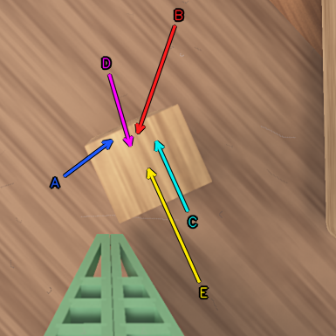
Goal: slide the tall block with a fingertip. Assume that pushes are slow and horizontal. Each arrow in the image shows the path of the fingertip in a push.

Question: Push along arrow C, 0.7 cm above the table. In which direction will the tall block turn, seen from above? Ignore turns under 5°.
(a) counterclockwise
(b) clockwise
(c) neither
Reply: a
